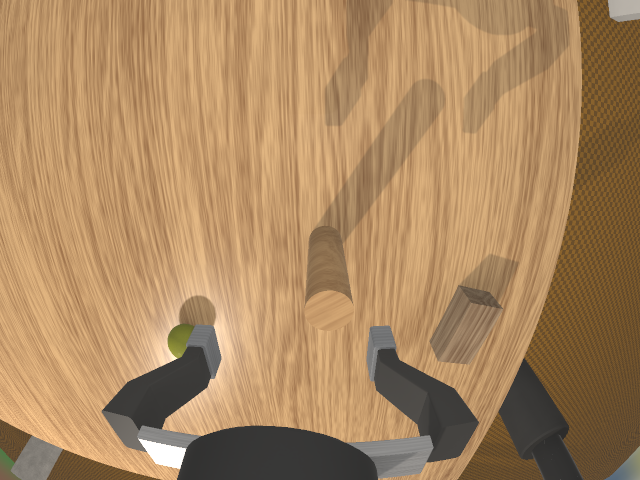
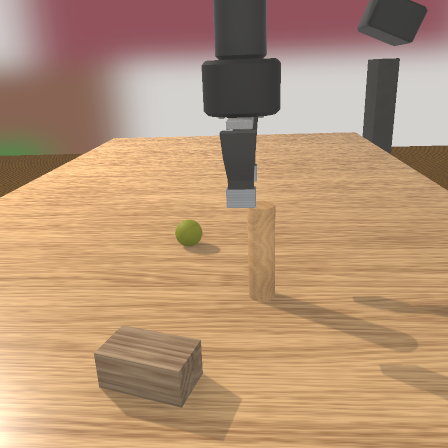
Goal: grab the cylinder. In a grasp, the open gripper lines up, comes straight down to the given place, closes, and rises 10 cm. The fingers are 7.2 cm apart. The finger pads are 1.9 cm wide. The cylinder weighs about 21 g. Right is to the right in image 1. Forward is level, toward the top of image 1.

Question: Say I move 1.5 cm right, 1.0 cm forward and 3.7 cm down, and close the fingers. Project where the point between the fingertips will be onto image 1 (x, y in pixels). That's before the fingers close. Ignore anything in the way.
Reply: (323, 287)

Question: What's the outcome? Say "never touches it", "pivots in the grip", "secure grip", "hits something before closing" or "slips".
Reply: secure grip

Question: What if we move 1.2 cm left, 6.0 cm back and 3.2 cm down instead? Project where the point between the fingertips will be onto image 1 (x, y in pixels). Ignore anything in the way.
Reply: (281, 380)

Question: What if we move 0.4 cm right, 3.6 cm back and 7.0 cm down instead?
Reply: (306, 318)

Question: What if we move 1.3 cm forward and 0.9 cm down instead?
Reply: (291, 311)

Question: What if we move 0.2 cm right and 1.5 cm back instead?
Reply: (297, 367)

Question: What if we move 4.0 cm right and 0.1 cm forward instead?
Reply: (376, 343)

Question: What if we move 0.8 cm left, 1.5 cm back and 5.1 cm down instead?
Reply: (284, 309)

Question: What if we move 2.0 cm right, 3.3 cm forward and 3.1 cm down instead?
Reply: (332, 253)

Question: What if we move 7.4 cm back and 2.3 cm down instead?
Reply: (299, 404)
